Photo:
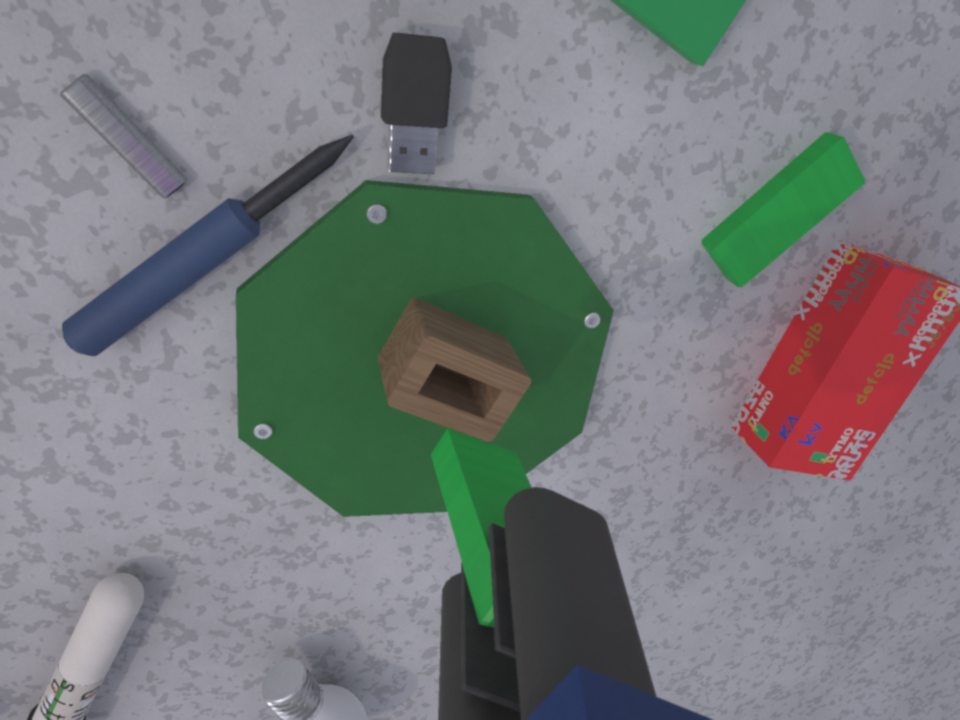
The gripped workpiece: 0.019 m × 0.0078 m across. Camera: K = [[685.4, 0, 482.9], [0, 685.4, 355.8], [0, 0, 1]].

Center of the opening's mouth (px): (461, 391)
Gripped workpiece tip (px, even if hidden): (473, 451)
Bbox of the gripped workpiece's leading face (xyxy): [435, 430, 510, 471]
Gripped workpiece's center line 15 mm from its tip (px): (489, 493)
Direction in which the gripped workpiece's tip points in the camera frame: [-0.24, -0.48, 0.85]
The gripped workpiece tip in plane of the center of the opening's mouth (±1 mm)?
No
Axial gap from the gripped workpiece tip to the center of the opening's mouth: 2.9 cm
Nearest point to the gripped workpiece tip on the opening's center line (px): (486, 456)
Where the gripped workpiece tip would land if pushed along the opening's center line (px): (449, 387)
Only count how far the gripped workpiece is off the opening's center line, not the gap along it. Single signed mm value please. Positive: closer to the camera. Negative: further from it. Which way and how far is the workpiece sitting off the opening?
3
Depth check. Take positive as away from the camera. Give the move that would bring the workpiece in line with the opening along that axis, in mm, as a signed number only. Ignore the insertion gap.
+3
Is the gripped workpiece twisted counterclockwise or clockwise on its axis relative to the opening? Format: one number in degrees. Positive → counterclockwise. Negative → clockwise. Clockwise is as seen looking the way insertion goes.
0
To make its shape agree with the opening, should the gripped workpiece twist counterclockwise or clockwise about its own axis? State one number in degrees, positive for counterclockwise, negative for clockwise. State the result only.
0
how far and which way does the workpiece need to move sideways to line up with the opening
3 mm right
